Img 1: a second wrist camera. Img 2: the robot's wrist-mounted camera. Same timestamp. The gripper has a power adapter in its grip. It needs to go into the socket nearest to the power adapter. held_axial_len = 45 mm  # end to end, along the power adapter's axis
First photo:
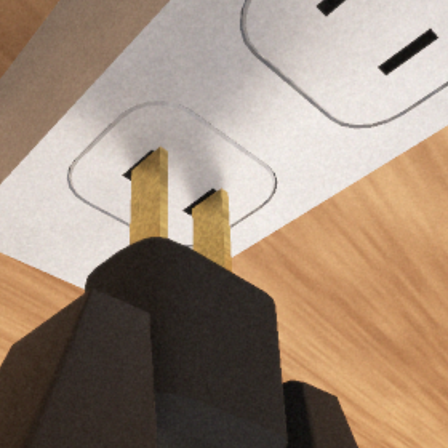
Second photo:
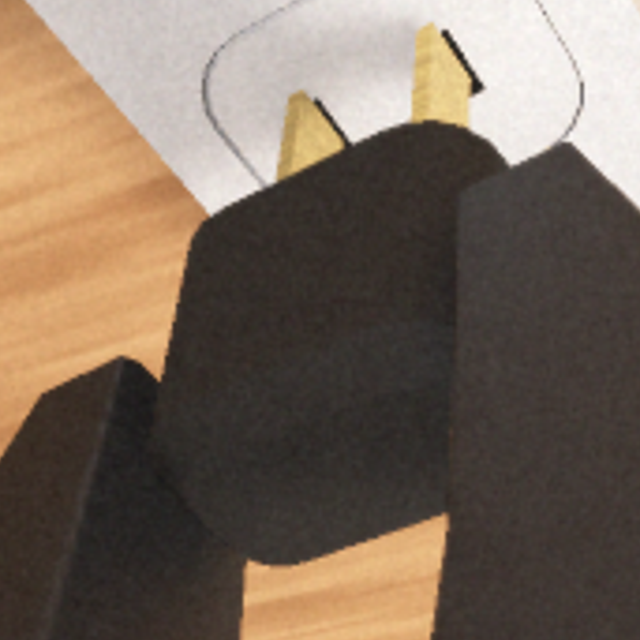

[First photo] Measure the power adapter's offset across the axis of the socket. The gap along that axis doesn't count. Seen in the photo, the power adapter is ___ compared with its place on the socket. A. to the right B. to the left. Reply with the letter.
A
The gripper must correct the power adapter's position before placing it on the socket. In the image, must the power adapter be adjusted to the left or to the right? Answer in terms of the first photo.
To the left
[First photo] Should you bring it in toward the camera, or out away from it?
Out away from it
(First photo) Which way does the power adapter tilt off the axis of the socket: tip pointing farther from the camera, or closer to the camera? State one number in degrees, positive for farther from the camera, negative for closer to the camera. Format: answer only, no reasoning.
1.3
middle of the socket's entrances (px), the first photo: (172, 184)
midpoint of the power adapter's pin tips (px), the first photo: (180, 179)
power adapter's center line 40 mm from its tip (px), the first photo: (183, 422)
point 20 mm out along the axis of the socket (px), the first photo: (177, 294)
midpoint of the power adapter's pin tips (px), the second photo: (378, 85)
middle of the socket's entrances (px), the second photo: (391, 98)
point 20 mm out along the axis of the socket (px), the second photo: (386, 246)
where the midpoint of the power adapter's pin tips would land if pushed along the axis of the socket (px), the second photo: (379, 82)
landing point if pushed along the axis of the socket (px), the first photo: (180, 177)
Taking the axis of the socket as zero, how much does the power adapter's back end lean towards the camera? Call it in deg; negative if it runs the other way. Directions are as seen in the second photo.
-1.3
